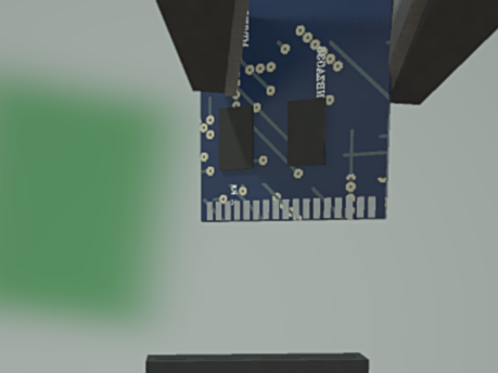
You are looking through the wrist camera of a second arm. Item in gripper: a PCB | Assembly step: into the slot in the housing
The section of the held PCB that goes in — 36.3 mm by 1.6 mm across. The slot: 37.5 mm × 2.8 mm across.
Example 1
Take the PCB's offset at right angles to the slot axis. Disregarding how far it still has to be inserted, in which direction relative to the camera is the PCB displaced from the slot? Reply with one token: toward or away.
away
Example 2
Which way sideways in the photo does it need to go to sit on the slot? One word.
left
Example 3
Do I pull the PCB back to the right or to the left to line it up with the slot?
left
